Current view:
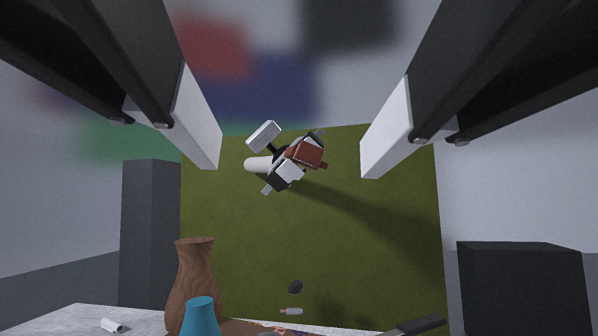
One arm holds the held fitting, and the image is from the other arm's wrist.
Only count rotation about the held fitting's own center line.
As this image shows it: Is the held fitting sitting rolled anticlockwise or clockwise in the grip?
anticlockwise
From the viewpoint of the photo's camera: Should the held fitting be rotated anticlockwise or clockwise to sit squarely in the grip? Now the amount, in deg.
20 deg clockwise
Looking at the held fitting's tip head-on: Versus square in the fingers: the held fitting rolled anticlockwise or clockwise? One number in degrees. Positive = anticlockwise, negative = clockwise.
+20
